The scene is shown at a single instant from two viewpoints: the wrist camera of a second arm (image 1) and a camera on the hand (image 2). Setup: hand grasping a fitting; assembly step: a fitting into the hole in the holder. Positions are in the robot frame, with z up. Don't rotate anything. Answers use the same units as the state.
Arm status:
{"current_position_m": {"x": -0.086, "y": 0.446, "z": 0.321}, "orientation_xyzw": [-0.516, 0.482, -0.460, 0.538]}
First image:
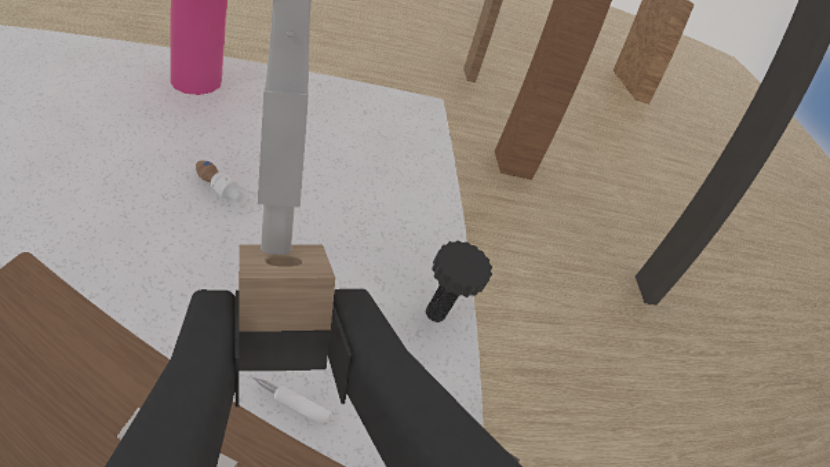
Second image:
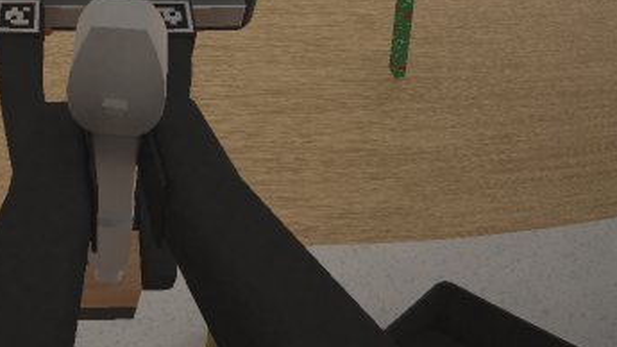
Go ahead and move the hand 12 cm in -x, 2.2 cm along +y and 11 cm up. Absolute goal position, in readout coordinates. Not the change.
{"x": -0.206, "y": 0.468, "z": 0.431}

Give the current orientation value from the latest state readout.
[-0.516, 0.482, -0.460, 0.538]
